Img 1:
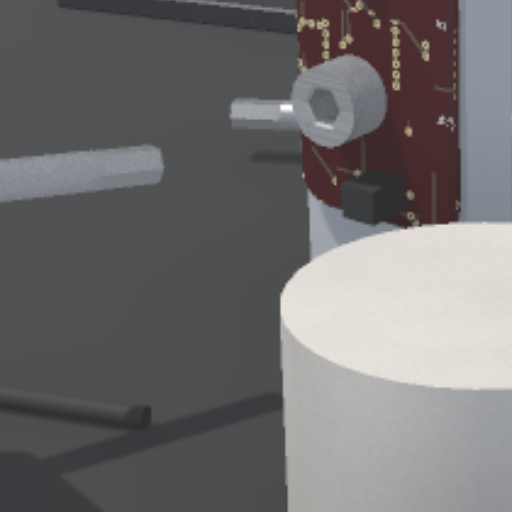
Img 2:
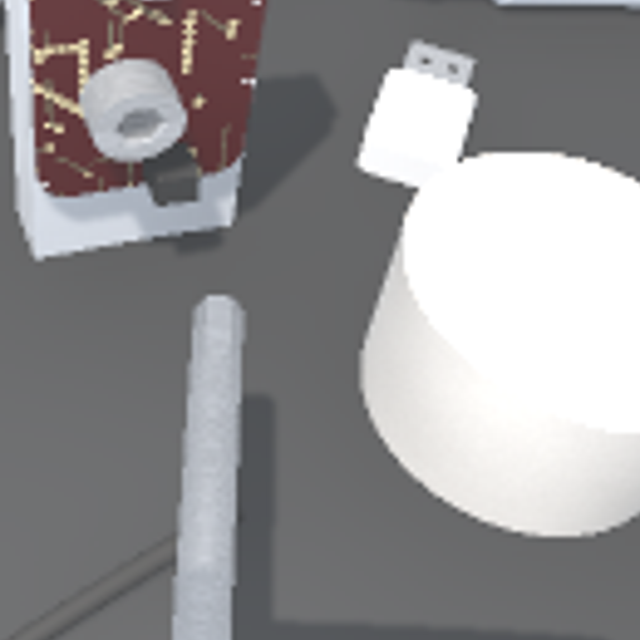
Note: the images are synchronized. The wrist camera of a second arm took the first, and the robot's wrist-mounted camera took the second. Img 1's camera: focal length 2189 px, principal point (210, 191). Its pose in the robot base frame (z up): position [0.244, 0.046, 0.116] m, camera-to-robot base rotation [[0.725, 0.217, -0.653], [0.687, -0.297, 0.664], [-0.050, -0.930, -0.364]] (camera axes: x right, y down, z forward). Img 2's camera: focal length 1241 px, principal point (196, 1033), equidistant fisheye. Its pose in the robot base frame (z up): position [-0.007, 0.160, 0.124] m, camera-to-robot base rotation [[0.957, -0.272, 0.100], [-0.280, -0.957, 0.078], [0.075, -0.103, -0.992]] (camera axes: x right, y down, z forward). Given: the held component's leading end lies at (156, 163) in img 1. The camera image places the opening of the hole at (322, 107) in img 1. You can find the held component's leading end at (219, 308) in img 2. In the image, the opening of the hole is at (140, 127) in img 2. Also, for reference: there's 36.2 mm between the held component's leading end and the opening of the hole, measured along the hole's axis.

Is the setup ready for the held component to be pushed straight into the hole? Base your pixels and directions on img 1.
No. Tilt the held component's rear end 15° down in the image and 15° toward the camera, pivoting on its leading end. Roll it 2° clockwise, as seen from its rear end. Move the held component 2 mm down in the image and 1 mm away from the camera. Then slide it straight in.

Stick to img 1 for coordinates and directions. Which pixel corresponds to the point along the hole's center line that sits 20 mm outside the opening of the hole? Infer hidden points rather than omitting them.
(234, 144)

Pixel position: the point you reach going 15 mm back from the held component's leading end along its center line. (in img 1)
(60, 174)

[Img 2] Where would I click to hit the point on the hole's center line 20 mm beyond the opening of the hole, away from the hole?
(181, 225)

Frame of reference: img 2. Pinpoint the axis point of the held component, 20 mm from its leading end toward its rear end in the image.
(212, 431)

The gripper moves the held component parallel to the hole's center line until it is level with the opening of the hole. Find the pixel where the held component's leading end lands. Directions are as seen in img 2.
(139, 118)

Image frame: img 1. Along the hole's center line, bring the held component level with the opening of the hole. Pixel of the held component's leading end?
(321, 96)

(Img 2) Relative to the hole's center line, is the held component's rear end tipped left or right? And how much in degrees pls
16° left

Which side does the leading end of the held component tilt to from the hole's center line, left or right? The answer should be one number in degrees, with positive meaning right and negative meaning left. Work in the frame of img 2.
16
